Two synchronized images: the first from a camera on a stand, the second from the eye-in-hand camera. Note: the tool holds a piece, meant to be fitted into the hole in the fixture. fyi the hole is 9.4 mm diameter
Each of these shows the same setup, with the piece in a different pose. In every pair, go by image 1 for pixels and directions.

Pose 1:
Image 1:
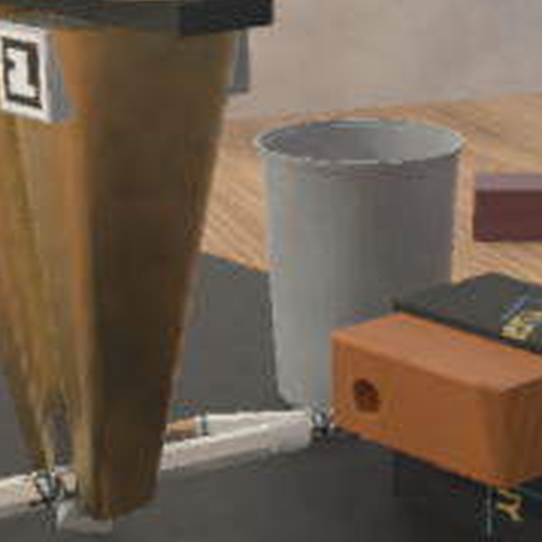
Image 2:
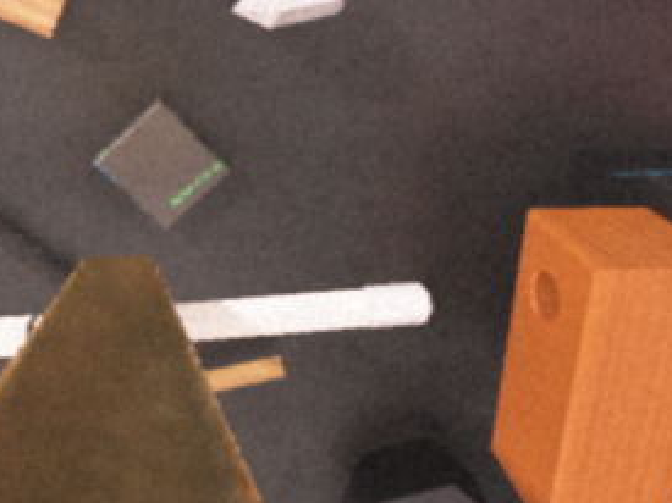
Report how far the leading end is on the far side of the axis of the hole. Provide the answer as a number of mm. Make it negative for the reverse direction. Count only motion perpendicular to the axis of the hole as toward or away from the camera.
-0.8

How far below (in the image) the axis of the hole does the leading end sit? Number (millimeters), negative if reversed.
2.9
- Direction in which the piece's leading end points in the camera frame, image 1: [0.68, -0.12, 0.72]

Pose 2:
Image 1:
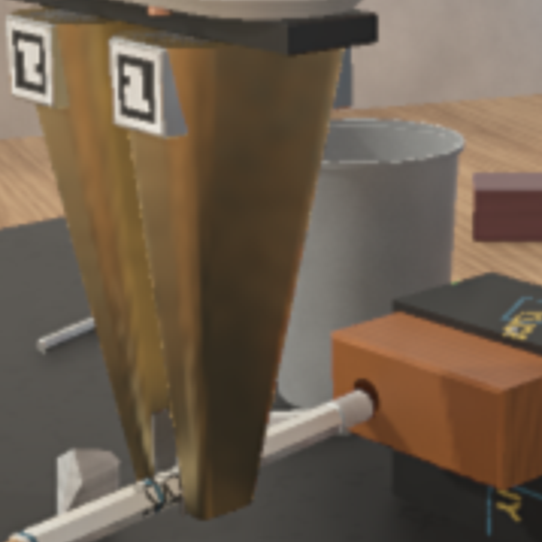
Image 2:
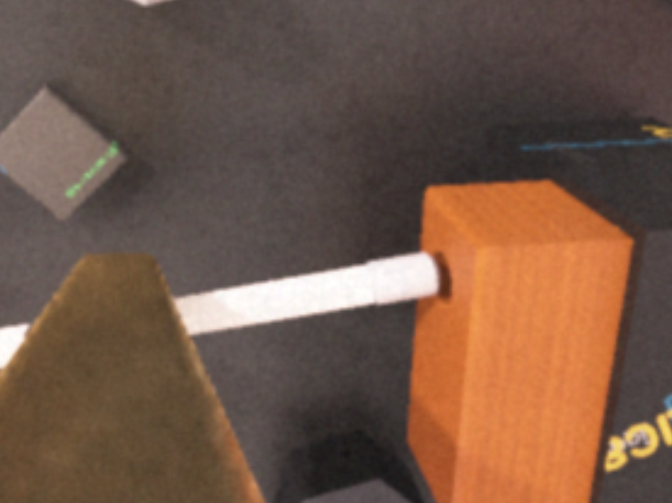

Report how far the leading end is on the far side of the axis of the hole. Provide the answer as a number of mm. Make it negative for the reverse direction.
1.0

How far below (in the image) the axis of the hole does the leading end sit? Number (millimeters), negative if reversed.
1.4
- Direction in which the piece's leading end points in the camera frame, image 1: [0.59, -0.23, 0.77]

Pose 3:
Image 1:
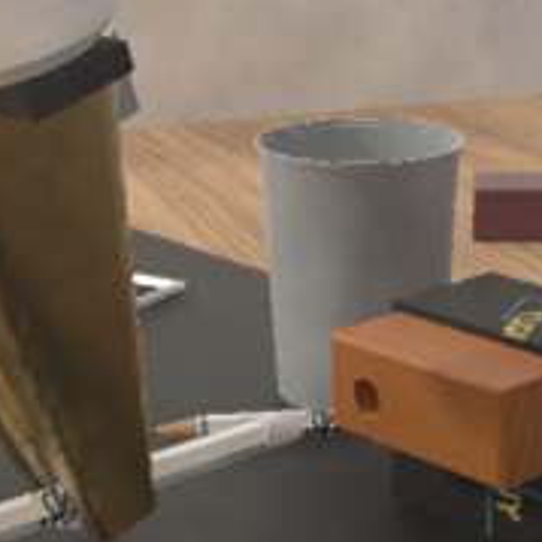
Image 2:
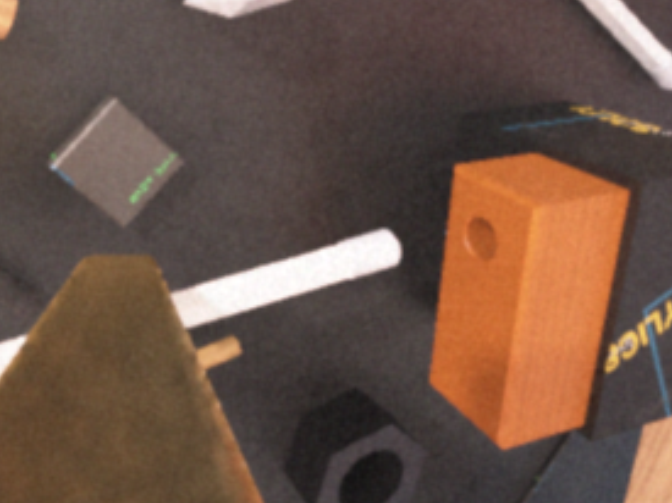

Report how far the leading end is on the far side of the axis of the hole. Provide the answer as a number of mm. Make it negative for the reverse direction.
1.7

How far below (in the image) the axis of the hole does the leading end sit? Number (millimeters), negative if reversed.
0.5
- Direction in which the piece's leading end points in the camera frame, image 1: [0.63, -0.19, 0.76]

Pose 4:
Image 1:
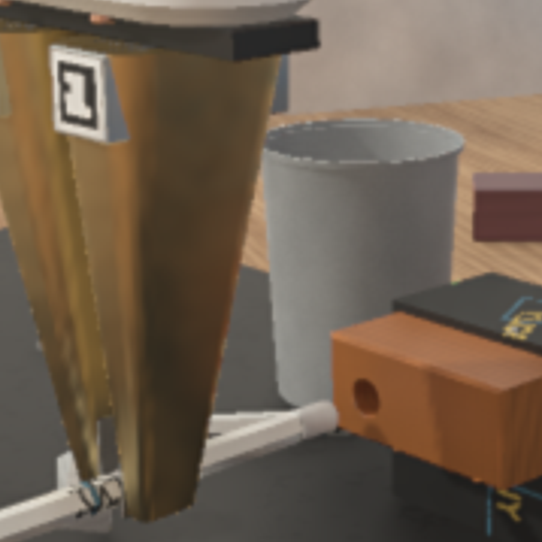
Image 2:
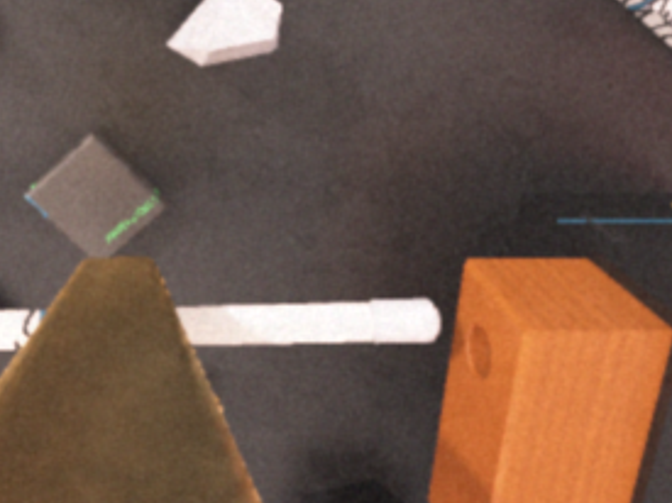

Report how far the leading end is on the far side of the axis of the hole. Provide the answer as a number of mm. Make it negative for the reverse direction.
5.4

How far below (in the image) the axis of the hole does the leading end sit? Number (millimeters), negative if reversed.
1.1
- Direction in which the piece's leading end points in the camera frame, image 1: [0.68, -0.21, 0.71]
